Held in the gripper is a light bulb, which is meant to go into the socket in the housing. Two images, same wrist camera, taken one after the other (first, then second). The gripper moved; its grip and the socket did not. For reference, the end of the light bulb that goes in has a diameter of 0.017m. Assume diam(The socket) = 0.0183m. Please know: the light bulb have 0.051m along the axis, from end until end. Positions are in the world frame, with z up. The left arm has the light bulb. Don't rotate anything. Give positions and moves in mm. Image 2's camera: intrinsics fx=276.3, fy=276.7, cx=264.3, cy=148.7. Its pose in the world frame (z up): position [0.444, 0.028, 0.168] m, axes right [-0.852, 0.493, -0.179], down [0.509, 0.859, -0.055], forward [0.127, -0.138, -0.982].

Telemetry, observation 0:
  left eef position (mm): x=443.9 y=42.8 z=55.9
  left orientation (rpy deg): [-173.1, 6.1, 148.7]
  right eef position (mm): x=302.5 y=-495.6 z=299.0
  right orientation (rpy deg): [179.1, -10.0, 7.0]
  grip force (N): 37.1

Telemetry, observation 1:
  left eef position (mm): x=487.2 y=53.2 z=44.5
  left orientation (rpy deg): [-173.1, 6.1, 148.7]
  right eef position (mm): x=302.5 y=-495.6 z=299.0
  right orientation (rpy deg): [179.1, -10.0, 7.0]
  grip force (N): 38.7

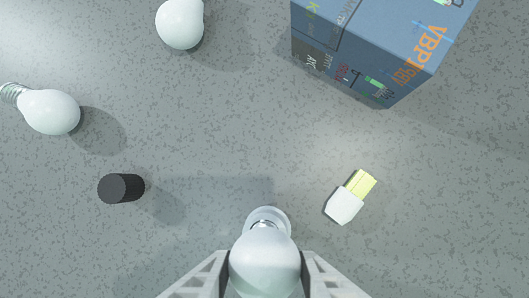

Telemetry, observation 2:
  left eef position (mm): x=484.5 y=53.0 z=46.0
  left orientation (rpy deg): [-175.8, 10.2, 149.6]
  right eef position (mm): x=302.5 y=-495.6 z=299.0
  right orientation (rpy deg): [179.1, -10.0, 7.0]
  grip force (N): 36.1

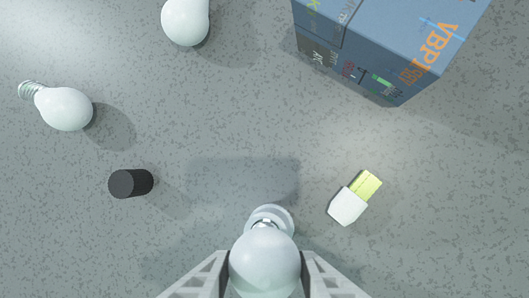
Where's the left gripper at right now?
x=484.5 y=53.0 z=46.0
